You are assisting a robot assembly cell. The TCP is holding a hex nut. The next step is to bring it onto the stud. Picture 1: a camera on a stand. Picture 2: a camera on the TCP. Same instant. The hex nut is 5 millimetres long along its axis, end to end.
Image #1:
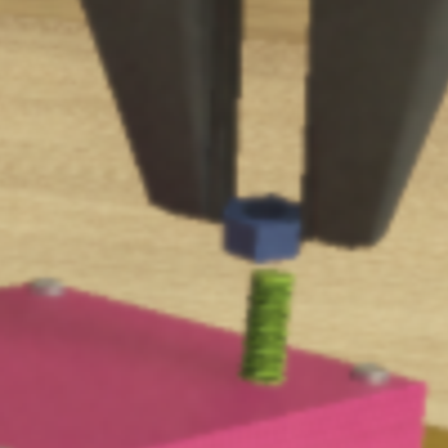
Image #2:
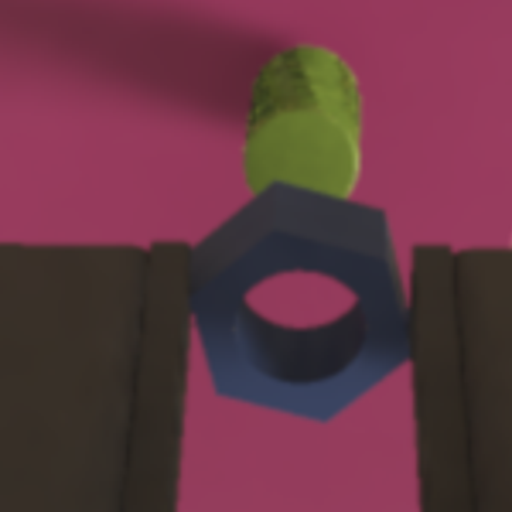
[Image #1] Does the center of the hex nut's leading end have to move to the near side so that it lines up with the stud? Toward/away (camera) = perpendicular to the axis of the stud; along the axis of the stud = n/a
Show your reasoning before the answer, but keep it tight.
Image #1: leading end at (263, 247), stud at (272, 273)
Image #2: leading end at (300, 273), stud at (300, 163)
Let g be the gap along the axis, d the offset away from image #1's camera, and s the offset to the right in image #1
s ≈ -1.5 mm
In image #1 it looks 3.1 mm out along the axis: 0.98 g + 0.21 d = 3.1
In image #2 it looks 5.4 mm out along the axis: 0.27 g - 0.87 d - 0.4 s = 5.4
Solving: g = 4.1 mm, d = -4.3 mm
Answer: no
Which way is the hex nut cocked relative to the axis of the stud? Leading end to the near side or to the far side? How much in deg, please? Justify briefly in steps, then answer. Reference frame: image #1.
If it were straight, the hex nut would be seen about 78° from end-on
It's seen about 66° from end-on
Its rear end leans 78 - 66 = 12° to the near side, so its leading end points to the far side
Answer: far side, 12°
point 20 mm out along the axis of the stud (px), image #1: (289, 118)
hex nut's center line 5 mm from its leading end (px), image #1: (265, 210)
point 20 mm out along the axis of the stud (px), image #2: (291, 290)
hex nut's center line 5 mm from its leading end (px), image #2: (300, 327)
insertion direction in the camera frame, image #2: [0.03, -0.26, 0.97]
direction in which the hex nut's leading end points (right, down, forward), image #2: [0.01, -0.47, 0.88]
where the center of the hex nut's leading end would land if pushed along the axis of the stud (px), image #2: (302, 248)
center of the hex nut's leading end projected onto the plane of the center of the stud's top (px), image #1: (259, 279)
